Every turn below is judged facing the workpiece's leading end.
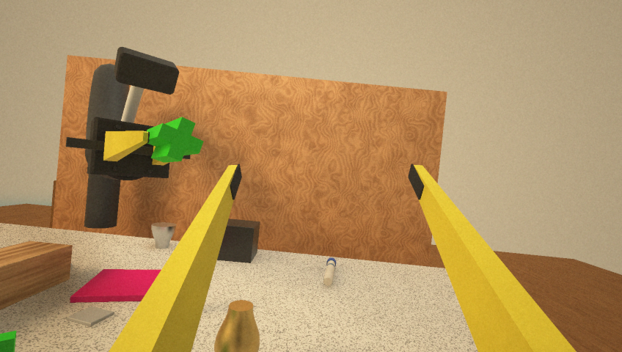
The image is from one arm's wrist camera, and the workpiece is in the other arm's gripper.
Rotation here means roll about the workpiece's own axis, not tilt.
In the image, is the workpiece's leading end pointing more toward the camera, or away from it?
Toward
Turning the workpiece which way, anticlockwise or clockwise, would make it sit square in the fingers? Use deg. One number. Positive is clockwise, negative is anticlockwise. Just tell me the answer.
-16
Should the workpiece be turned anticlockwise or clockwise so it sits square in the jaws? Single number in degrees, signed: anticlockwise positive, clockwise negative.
+16
